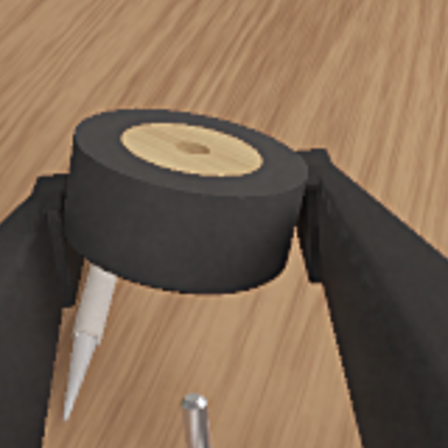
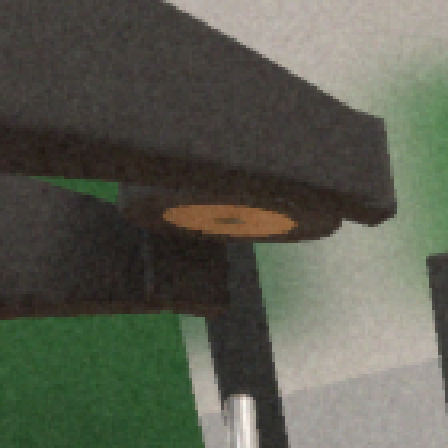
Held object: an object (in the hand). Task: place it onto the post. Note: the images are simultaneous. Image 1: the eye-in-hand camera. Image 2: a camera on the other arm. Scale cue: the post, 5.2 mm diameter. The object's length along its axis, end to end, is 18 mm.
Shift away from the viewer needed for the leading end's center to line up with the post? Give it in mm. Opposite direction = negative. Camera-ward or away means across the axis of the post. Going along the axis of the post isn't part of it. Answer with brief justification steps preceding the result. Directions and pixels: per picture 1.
Picture 1: leading end at [175, 240], post at [192, 397]
Picture 2: leading end at [229, 220], post at [238, 395]
Let g be the gap along the axis, d the offset away from picture 1's camera, and s the offset to the right in picture 1
s ≈ 0.4 mm
In picture 1 it looks 27.6 mm out along the axis: 0.83 g + 0.56 d = 27.6
In picture 2 it looks 31.6 mm out along the axis: 0.96 g - 0.18 d + 0.22 s = 31.6
Solving: g = 32.9 mm, d = 0.5 mm
=> -0.5
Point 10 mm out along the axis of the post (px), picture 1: [187, 353]
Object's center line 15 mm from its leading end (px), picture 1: [189, 161]
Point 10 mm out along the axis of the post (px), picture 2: [234, 340]
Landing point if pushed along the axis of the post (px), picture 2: [242, 395]
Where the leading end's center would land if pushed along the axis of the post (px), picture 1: [194, 395]
